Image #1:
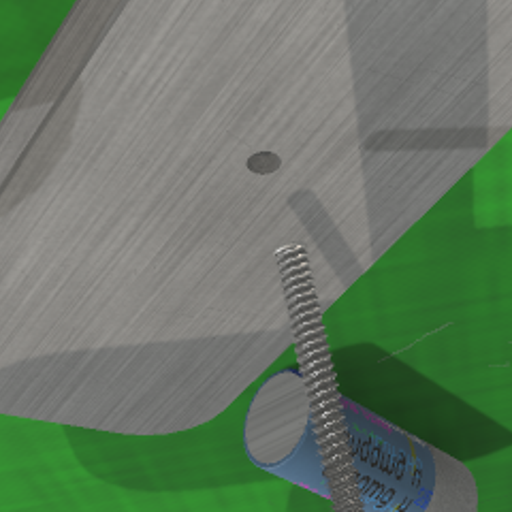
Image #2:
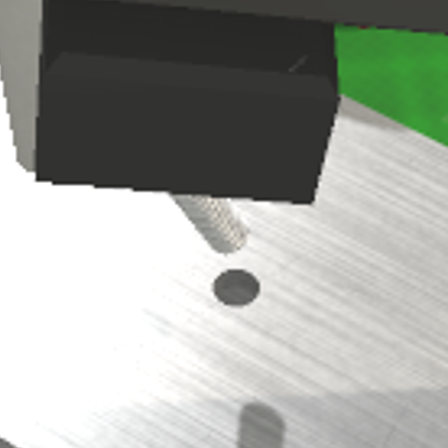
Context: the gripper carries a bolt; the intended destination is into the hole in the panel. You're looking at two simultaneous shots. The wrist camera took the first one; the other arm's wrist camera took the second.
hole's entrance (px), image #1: (263, 163)
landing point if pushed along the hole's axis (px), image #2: (227, 311)
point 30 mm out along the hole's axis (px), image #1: (266, 411)
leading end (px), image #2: (229, 235)
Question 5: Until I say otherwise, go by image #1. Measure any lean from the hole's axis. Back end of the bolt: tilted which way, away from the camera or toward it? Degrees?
Away from the camera, 20°
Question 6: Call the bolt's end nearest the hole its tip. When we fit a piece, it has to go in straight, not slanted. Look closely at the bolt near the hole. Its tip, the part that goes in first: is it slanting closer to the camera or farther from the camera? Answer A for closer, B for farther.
A
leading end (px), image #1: (289, 246)
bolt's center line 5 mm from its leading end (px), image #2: (210, 210)
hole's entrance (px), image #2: (236, 287)
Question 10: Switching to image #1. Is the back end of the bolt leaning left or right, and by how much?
Right, 11°
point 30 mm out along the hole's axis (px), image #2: (243, 70)
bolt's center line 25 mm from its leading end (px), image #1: (345, 496)
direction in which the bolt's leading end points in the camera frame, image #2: [0.30, 0.39, 0.87]
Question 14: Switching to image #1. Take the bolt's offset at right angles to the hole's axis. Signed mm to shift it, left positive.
2.8 mm
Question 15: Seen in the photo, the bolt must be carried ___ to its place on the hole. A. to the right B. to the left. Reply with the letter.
B
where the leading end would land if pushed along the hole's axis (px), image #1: (286, 165)
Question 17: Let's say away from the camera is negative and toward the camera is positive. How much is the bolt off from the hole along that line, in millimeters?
-0.7 mm
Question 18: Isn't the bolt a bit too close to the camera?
No
